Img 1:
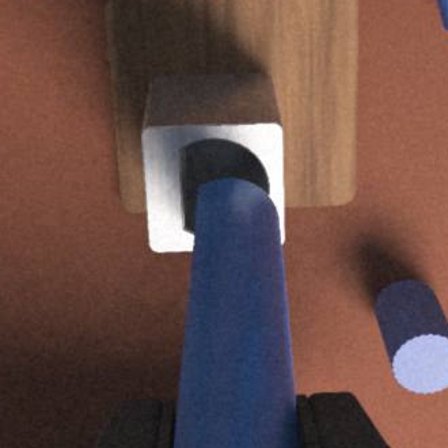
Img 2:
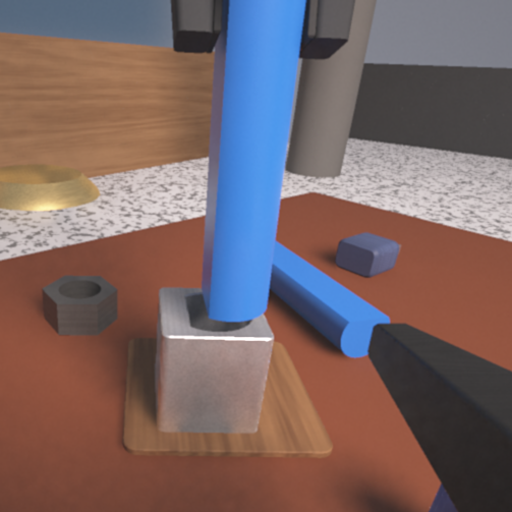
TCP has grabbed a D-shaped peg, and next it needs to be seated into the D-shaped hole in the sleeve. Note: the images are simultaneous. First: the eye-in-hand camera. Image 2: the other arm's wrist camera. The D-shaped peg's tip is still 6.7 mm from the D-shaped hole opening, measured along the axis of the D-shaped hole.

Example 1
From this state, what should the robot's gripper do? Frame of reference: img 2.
Tilt the D-shaped peg's tail end 2° right, pivoting on its tip. Shift the D-shaped peg 4.7 mm left and 5.7 mm farther from the camera. Then slide it straight in.
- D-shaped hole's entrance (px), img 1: (214, 189)
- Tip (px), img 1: (229, 224)
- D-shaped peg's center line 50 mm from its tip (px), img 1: (226, 345)
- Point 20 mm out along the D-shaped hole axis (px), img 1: (215, 227)
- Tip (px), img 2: (226, 302)
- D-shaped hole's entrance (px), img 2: (211, 310)
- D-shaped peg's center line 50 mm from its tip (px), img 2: (240, 144)
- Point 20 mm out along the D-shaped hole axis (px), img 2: (217, 257)
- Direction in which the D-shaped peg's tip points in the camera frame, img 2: [-0.01, 0.90, 0.44]
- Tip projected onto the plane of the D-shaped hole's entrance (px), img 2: (224, 320)
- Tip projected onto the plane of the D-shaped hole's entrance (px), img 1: (228, 211)
